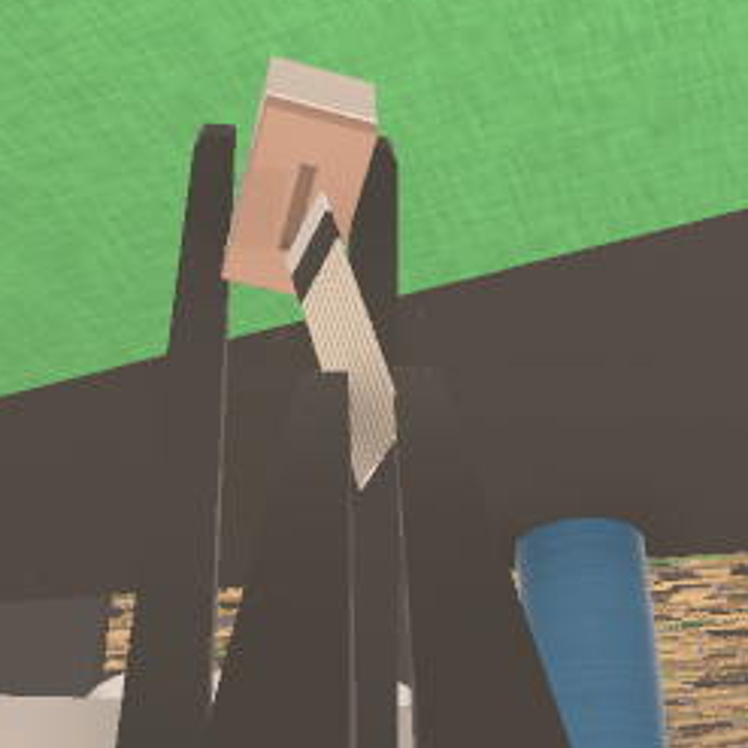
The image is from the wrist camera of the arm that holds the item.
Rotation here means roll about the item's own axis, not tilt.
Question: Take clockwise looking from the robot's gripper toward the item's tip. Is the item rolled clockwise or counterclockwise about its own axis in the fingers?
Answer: clockwise

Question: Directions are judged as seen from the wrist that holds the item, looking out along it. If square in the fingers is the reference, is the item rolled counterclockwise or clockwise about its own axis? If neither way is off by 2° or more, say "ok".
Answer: clockwise

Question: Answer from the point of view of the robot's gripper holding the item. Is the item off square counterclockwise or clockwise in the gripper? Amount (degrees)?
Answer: clockwise, 26.8°

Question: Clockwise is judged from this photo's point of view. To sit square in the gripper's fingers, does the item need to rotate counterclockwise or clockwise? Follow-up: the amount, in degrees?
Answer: counterclockwise, 26.8°
